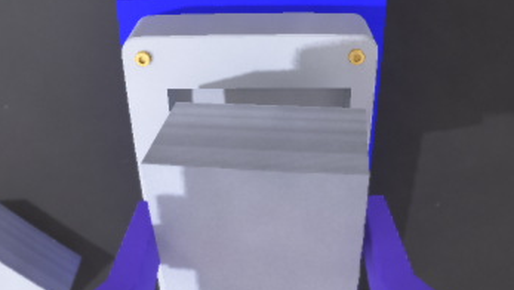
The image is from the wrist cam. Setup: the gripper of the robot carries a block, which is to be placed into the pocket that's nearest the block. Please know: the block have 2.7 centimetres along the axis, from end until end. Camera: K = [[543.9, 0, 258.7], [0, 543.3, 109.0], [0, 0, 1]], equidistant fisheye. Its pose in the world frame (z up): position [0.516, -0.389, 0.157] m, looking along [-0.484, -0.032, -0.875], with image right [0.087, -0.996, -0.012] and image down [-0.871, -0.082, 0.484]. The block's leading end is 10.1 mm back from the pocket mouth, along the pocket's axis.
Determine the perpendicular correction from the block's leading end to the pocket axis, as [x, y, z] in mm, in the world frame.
[-1.7, 2.8, 0.0]
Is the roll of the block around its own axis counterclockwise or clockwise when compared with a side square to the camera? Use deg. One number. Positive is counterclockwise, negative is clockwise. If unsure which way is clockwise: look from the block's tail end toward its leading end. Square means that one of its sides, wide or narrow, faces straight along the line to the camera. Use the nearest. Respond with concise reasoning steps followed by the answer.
Across its leading end, its midline runs from x=185, y=177 to x=359, y=186
Square to the camera, that would run from x=185, y=164 to x=357, y=199
So it's rolled about 11° counterclockwise
So: 11
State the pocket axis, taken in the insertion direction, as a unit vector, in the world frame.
[0.00, 0.00, -1.00]
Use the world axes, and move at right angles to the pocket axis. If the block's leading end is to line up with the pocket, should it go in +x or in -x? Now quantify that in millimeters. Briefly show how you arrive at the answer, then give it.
Move right ≈ -3.0 mm, along [0.09, -1.00, 0.00]
Move away from the camera ≈ 1.5 mm, along [-1.00, -0.09, 0.00]
x: -3.0 × 0.09 + 1.5 × -1.0 = -1.8 mm
So: 1.8 mm -x
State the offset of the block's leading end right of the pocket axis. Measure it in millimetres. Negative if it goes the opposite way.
3.0
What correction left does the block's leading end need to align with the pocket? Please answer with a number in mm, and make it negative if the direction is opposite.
3.0
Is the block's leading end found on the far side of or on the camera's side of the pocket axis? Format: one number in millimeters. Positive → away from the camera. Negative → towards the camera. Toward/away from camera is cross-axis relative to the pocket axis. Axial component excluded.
-1.5
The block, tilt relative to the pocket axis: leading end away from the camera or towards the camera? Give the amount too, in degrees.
0°
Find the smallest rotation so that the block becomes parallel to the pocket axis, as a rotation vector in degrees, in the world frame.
[7, 0, 0]
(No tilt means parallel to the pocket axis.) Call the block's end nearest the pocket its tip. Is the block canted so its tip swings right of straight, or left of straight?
Right
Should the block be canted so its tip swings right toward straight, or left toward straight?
Left
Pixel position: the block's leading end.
x=271, y=182
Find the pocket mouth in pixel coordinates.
x=260, y=164
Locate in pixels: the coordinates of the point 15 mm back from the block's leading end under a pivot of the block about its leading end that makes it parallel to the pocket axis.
x=271, y=221
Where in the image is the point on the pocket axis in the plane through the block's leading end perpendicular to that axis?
x=259, y=187
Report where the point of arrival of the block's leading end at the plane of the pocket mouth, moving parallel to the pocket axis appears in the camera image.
x=271, y=160
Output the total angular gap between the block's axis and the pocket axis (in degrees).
7
